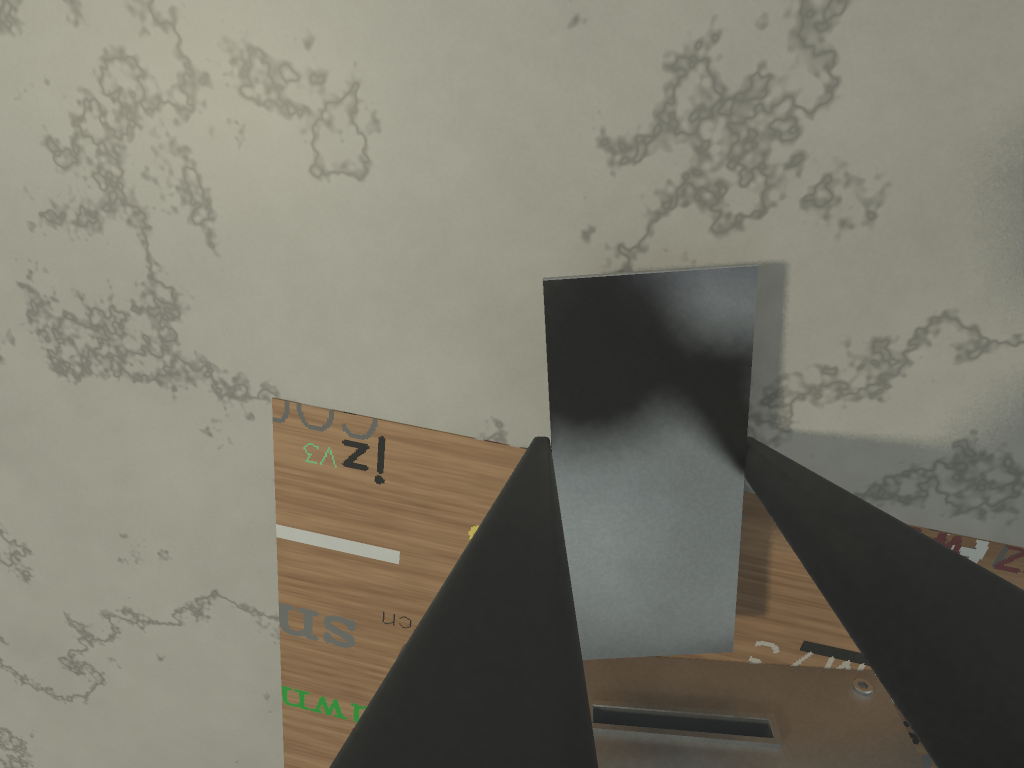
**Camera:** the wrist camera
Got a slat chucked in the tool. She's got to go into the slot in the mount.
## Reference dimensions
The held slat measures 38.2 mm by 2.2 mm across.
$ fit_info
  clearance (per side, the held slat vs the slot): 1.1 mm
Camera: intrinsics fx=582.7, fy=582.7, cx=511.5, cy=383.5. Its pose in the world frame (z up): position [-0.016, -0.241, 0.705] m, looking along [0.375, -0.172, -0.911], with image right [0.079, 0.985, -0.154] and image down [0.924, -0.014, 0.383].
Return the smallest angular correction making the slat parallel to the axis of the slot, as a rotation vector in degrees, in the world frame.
[0, 3, 0]
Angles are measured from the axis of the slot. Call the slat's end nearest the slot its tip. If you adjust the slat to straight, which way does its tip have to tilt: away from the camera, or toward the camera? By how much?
Away from the camera, 3 degrees
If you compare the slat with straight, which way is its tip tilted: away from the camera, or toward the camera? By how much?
Toward the camera, 3 degrees
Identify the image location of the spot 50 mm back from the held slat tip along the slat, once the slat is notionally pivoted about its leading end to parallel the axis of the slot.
(648, 461)
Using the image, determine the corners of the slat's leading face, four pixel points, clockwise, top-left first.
(562, 654), (729, 645), (732, 652), (562, 661)
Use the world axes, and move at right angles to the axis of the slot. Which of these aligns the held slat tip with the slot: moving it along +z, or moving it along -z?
+z
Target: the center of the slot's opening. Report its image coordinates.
(679, 720)
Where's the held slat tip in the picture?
(646, 653)
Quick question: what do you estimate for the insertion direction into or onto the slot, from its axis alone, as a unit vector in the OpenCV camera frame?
[0.08, 0.92, 0.38]
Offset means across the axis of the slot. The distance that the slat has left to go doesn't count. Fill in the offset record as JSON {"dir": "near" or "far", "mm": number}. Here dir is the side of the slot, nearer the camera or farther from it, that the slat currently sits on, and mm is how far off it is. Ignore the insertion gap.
{"dir": "far", "mm": 0.7}
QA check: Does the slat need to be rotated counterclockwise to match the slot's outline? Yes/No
No
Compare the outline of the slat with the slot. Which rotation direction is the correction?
Clockwise
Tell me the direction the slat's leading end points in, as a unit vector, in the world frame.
[1.00, 0.00, 0.06]
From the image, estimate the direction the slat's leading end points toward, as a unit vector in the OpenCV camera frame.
[0.07, 0.94, 0.32]
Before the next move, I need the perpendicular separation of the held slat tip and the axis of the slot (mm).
7.9 mm
